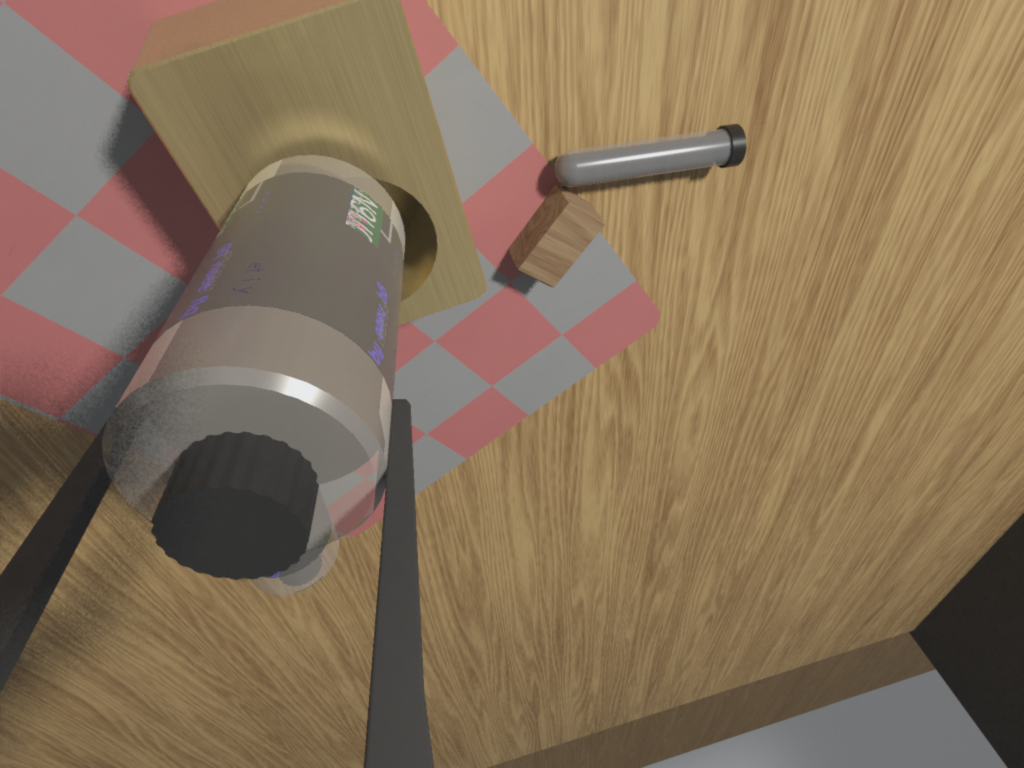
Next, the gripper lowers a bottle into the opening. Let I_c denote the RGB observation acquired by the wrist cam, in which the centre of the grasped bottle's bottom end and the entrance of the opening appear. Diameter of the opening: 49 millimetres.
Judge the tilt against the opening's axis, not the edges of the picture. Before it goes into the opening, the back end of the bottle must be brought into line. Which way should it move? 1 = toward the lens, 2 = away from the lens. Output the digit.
2

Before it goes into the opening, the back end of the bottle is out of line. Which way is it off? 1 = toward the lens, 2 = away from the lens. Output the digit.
1

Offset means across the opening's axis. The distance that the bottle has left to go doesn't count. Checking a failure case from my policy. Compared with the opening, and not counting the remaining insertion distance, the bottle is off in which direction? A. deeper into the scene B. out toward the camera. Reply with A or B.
B

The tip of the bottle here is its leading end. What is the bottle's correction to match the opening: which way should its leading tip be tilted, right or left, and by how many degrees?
Left, 10 degrees

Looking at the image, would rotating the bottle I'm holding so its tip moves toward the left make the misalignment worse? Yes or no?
No

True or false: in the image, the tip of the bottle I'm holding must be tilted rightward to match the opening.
False

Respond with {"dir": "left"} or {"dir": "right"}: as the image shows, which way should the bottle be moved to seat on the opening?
{"dir": "right"}

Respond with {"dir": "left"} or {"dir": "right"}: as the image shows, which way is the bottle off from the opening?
{"dir": "left"}
